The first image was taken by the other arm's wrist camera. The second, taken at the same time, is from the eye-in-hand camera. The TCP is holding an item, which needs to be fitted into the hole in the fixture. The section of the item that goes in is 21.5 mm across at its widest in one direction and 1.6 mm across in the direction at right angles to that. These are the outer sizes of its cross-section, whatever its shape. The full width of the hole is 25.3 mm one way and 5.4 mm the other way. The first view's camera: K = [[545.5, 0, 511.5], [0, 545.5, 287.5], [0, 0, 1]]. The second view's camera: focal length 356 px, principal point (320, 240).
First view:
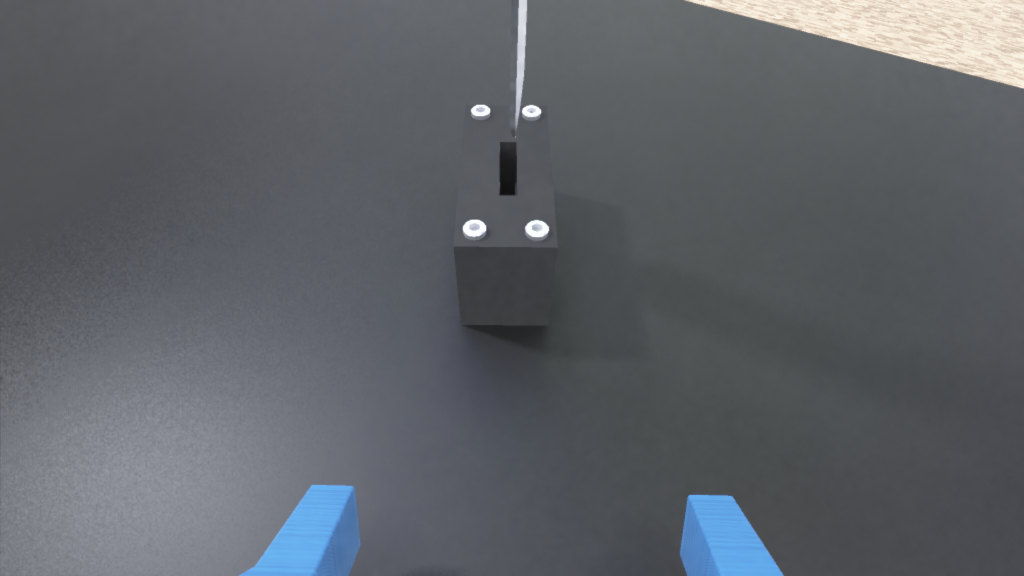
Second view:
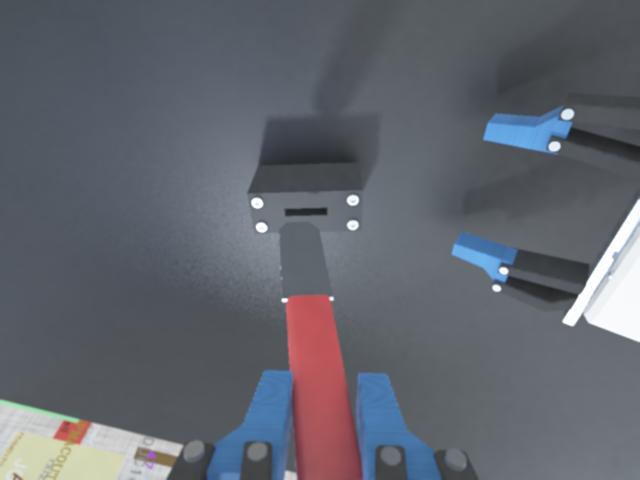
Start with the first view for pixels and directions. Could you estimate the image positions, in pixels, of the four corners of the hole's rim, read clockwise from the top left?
(499, 141), (516, 142), (517, 195), (499, 195)
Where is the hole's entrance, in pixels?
(508, 167)
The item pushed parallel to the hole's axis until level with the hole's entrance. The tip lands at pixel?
(515, 160)
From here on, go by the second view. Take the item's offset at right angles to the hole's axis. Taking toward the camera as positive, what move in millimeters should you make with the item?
-1.5 mm
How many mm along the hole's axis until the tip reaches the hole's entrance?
14.0 mm
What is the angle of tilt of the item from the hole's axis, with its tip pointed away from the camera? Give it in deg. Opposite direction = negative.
1
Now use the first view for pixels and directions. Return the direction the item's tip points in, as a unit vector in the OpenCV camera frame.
[-0.02, 0.50, 0.87]
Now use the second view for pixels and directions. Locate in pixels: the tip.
(298, 222)
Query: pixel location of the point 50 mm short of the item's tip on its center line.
(306, 284)
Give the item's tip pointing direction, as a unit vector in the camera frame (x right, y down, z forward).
[-0.12, -0.59, 0.80]
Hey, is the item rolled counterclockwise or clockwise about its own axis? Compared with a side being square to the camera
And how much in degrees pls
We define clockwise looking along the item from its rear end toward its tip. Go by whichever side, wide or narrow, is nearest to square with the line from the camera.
Clockwise, 8°
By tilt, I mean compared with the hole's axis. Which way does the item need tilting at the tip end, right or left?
Right
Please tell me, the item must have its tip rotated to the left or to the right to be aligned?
To the right.
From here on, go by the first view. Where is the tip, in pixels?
(516, 121)
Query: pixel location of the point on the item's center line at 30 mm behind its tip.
(519, 27)
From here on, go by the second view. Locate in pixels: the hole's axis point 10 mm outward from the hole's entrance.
(304, 221)
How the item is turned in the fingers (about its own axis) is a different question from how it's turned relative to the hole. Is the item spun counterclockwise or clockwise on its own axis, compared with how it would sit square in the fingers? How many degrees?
Clockwise, 4°
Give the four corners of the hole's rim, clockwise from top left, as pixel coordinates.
(284, 208), (327, 207), (327, 215), (285, 216)
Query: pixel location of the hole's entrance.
(305, 212)
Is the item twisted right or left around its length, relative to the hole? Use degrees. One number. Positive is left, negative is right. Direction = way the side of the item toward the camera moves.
-7
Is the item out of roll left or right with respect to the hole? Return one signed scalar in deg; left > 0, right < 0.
-7
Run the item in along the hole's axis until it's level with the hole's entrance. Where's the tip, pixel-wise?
(300, 209)
